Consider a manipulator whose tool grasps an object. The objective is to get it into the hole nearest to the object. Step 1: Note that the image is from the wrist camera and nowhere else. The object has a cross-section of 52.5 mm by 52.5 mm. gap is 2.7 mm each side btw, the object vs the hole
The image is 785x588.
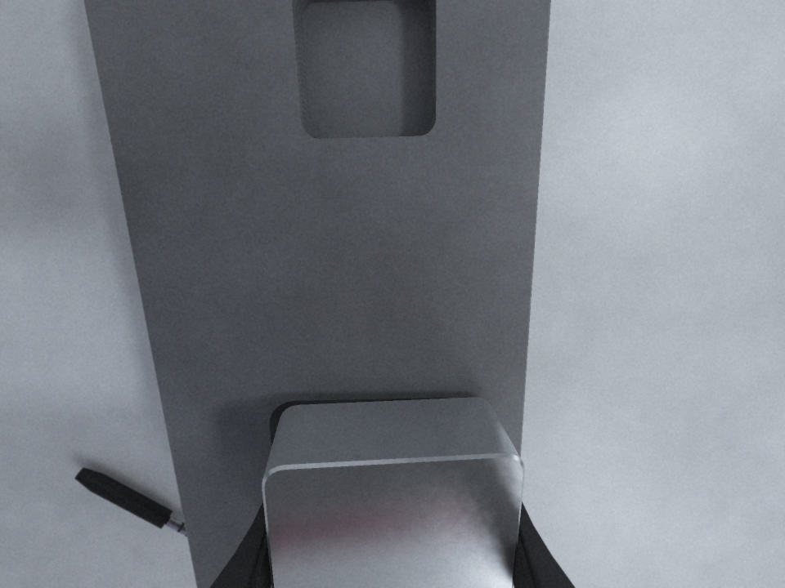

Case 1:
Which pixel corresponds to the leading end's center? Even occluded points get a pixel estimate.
(388, 489)
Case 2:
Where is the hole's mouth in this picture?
(382, 492)
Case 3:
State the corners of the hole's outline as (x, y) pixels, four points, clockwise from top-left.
(266, 401), (491, 396), (484, 573), (287, 576)
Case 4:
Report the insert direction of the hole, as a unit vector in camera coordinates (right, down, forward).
[0.00, -0.28, 0.96]
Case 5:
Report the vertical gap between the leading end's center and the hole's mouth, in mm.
5.2
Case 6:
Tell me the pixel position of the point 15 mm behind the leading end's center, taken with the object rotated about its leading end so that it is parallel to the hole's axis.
(387, 535)
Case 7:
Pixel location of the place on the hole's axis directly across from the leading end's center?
(381, 506)
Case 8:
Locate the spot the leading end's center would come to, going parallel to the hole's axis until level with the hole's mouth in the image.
(388, 475)
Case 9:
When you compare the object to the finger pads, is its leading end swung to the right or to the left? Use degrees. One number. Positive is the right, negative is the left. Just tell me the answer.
-5
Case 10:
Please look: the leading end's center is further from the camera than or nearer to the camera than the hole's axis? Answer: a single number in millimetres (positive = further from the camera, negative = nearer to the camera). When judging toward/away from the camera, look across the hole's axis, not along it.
-5.6
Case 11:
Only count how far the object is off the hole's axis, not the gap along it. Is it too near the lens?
Yes
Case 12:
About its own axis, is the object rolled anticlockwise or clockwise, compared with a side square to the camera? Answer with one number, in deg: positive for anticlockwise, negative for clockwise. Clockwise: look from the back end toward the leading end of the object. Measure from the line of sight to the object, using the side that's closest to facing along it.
-5
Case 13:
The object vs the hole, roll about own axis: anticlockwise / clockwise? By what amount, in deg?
1° clockwise
